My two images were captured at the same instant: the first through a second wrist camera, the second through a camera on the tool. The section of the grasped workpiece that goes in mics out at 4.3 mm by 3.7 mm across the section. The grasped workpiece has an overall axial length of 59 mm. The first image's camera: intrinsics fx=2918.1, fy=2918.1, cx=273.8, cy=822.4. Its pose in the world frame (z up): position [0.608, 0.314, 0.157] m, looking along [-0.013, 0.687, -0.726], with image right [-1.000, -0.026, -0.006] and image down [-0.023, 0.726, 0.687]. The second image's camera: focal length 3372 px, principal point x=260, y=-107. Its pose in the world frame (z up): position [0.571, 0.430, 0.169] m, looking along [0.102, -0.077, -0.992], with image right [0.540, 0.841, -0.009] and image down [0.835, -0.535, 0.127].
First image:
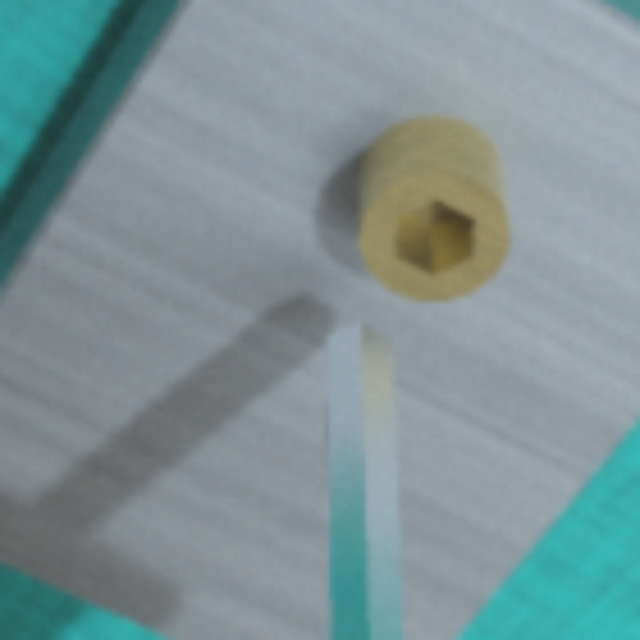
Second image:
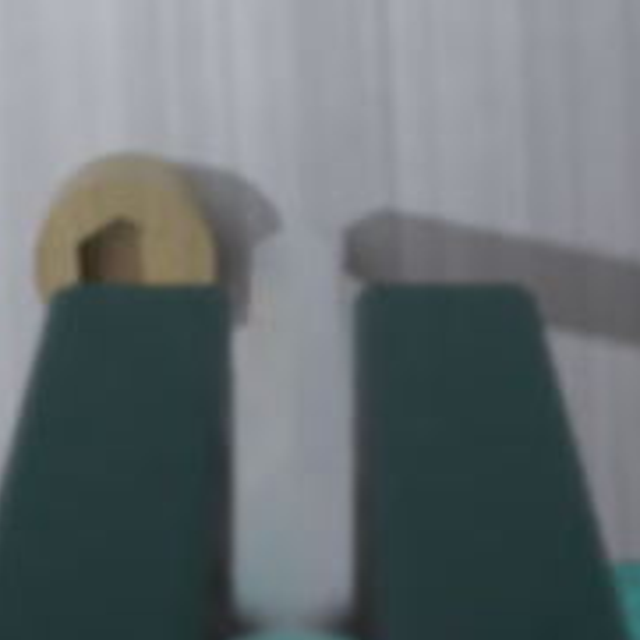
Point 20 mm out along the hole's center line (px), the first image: x=447, y=449
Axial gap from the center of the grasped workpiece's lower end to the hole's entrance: 1 mm
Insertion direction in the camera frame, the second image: [0.01, -0.13, 0.99]
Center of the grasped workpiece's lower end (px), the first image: x=357, y=350
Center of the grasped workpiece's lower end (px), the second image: x=293, y=267
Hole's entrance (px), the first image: x=434, y=238
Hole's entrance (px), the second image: x=123, y=267
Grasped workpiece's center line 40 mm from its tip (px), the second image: x=293, y=541
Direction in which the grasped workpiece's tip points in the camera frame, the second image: [0.01, -0.13, 0.99]
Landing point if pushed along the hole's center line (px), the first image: x=357, y=338
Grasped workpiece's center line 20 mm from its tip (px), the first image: x=363, y=566
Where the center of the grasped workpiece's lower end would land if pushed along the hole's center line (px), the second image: x=293, y=261

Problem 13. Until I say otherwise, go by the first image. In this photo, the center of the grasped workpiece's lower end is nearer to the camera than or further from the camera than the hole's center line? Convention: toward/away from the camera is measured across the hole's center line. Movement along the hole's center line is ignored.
Further

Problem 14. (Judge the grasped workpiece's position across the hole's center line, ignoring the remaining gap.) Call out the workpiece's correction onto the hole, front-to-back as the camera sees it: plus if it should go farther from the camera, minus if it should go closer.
-6 mm
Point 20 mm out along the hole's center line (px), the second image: x=99, y=383
